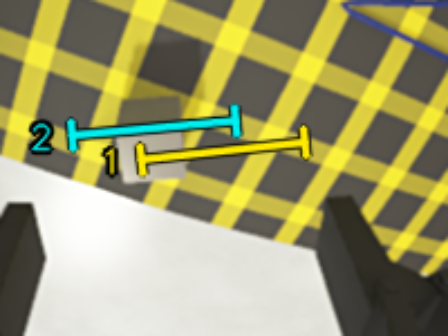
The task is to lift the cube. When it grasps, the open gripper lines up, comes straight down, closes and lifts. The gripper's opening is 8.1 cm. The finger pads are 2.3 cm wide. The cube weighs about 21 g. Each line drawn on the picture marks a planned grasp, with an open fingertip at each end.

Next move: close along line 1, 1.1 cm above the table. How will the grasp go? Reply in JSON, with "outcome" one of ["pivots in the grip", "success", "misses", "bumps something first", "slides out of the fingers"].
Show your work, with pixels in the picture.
Open fingertips: [141, 159] and [304, 142]
Way in: a finger hits the cube at [134, 160].
Answer: {"outcome": "bumps something first"}
